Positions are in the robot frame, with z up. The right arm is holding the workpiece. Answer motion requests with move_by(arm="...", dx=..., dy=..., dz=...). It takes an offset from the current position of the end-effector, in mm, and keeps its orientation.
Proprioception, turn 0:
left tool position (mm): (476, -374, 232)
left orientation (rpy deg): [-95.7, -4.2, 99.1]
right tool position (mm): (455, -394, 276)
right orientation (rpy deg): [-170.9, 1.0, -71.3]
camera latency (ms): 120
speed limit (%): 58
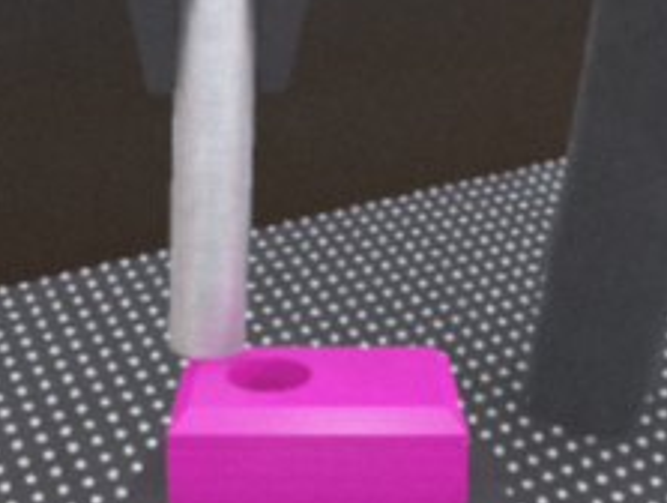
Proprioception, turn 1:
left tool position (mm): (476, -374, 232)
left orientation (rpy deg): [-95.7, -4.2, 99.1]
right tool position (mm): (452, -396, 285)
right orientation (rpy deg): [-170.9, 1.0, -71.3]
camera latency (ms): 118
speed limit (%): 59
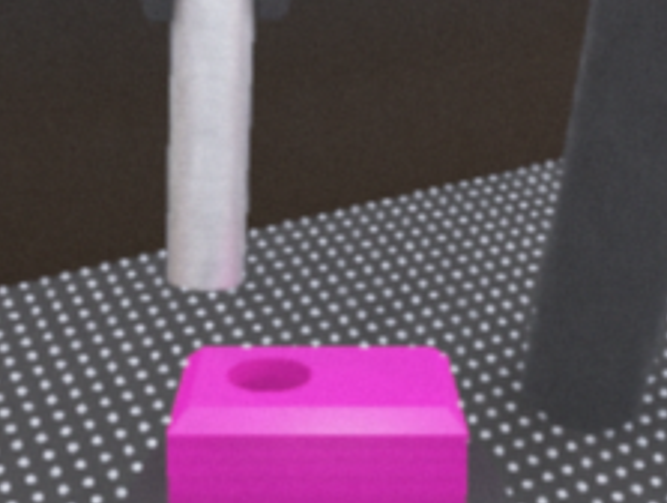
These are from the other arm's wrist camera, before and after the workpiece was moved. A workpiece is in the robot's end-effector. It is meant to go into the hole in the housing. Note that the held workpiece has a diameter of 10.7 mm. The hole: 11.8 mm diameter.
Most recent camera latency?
118 ms
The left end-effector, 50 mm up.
move_by(arm="left", dx=0, dy=0, dz=50)
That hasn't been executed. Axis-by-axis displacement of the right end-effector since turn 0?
(-3, -2, 9)
